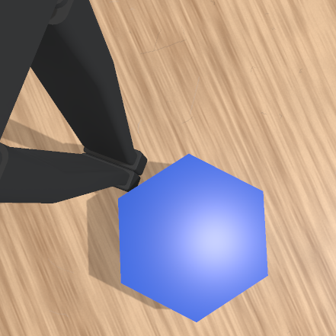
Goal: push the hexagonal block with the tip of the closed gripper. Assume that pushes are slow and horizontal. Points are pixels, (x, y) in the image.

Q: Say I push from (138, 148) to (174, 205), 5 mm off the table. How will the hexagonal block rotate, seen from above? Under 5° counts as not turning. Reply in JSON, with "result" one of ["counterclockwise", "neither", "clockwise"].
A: {"result": "neither"}
